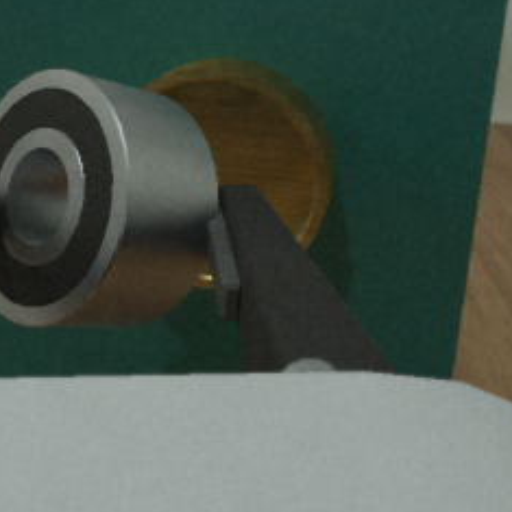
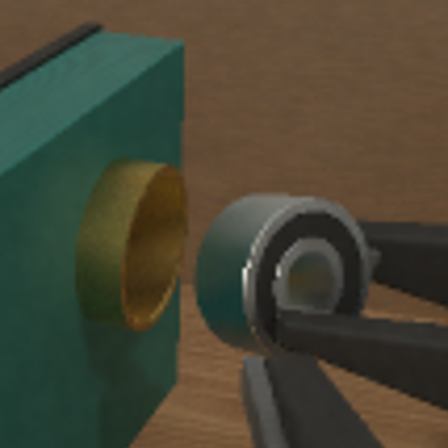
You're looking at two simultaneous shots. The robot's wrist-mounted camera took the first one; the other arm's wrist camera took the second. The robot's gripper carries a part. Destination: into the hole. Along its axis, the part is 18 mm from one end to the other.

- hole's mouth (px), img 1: (209, 181)
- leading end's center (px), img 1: (125, 208)
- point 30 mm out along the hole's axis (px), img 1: (165, 232)
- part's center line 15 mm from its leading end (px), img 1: (53, 198)
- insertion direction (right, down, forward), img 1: [0.34, -0.25, 0.91]
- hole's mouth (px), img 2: (157, 249)
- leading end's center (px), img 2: (258, 273)
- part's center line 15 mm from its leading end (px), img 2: (300, 280)
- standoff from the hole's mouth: 2.93 cm
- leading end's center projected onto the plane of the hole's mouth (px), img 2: (146, 250)
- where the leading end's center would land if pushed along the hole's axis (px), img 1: (174, 162)

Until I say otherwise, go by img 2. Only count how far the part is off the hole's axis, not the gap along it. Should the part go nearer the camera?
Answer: No

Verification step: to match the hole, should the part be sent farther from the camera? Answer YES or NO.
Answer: YES

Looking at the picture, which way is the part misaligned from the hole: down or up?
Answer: Down

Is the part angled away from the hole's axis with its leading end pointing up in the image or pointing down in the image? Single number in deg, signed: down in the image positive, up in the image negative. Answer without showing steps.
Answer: 1

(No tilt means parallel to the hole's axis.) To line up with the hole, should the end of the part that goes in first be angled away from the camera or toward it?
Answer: toward

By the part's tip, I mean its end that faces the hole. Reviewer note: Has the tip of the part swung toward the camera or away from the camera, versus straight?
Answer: The tip has swung 34° away from the camera.
